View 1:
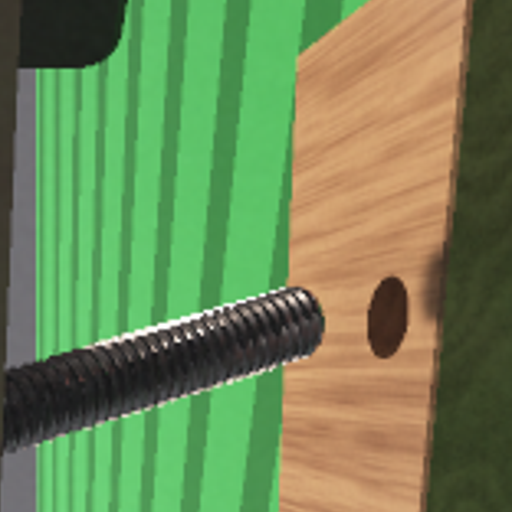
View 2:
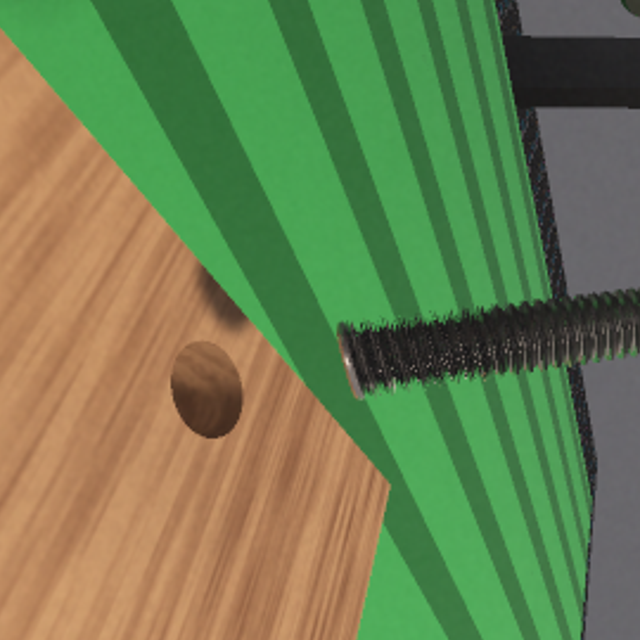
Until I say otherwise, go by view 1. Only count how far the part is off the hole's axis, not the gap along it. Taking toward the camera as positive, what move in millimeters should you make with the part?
-3 mm

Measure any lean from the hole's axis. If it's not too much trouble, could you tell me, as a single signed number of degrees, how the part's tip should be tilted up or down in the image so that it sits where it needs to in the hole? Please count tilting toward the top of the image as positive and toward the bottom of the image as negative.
-11°

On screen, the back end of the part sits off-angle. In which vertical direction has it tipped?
Down

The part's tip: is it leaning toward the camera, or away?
away

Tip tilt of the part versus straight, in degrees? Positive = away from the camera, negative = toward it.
+19°
